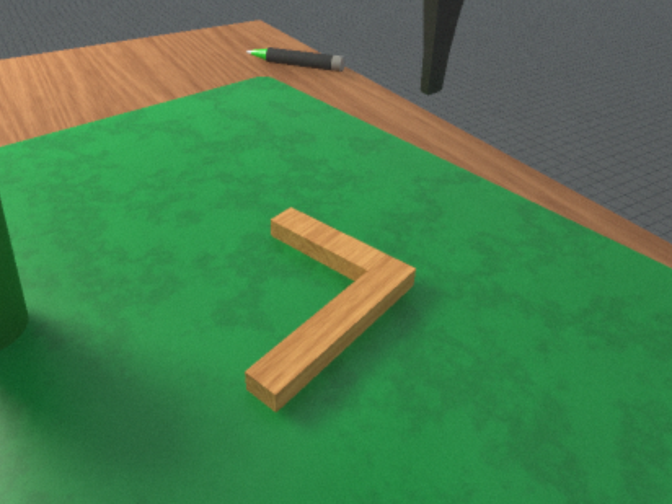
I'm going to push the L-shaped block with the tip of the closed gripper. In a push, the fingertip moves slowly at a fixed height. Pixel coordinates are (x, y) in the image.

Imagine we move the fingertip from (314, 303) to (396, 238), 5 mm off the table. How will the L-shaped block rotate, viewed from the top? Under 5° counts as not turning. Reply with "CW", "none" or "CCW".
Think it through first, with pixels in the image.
In the image, it goes mostly right.
The center of mass is at (333, 288).
The push's line passes through the center of mass.
Pushing right, through the center of mass, slides it with almost no turn.
Answer: none
